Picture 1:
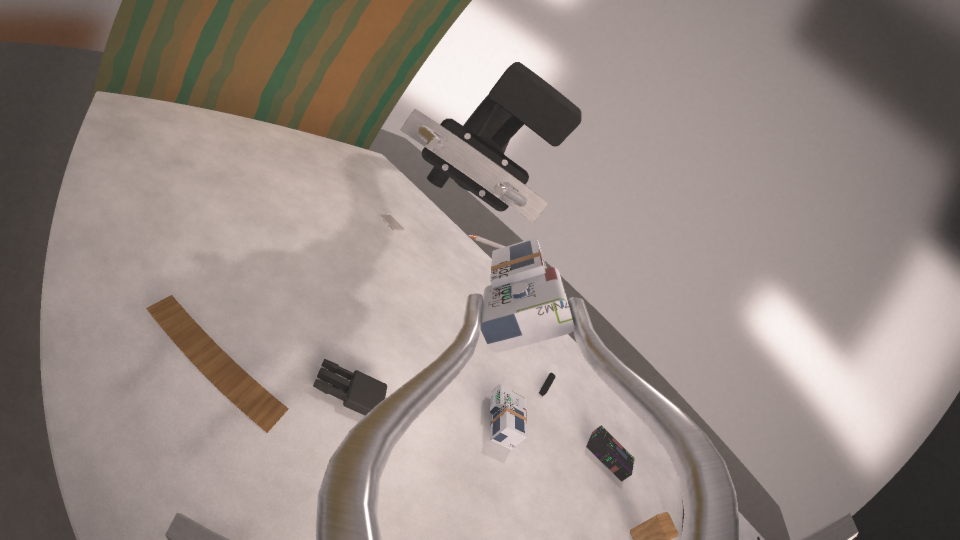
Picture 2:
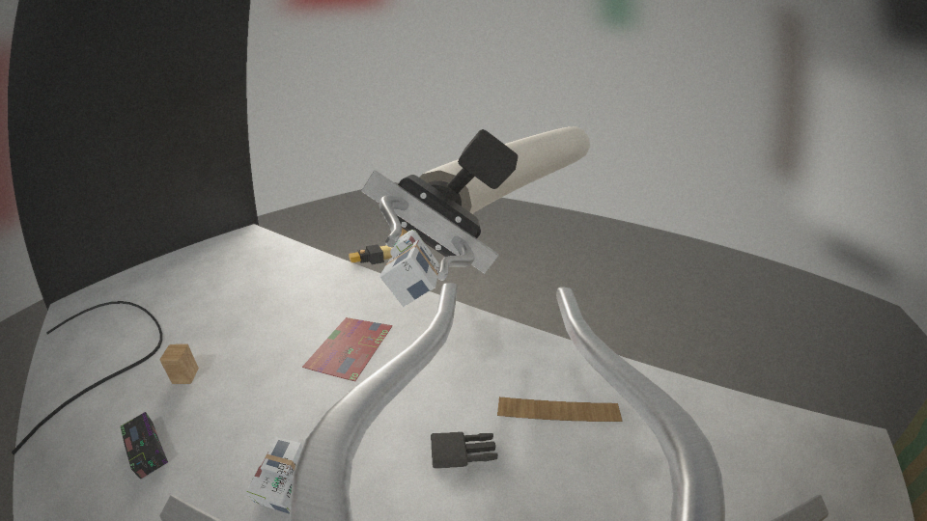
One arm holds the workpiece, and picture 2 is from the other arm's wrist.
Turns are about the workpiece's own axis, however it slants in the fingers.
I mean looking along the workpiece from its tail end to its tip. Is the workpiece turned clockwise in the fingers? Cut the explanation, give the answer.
No
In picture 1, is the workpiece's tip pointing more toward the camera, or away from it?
Away
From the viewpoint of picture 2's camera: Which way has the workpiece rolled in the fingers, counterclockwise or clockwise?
Clockwise
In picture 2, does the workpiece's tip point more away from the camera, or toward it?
Toward
